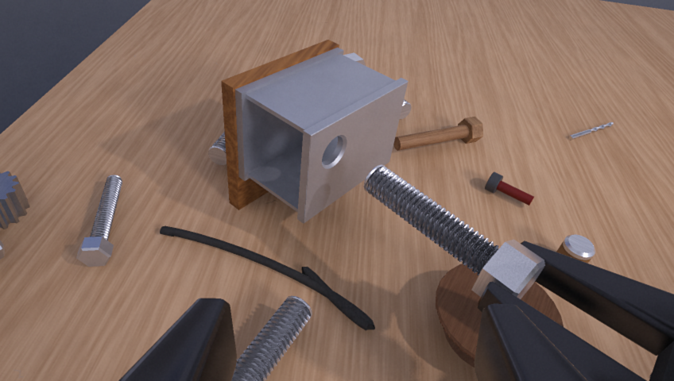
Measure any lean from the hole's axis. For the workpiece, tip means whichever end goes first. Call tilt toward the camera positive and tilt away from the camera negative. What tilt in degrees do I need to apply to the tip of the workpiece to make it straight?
+4°
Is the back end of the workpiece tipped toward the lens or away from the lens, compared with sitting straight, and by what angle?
Toward the lens, 4°
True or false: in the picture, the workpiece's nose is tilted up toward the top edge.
True
